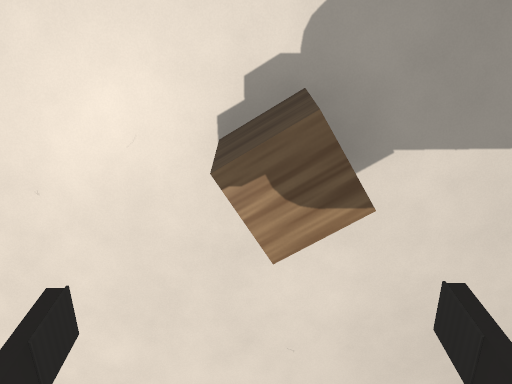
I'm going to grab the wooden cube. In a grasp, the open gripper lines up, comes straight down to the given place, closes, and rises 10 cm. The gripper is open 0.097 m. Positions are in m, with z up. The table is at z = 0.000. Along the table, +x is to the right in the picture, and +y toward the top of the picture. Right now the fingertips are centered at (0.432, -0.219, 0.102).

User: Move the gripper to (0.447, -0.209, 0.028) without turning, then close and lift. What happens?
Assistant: It's held firmly, and lifts cleanly.

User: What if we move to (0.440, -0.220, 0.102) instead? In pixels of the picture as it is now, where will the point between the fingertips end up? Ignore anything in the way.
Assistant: (284, 312)

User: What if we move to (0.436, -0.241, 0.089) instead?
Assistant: (267, 339)

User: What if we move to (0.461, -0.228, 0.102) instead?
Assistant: (361, 335)
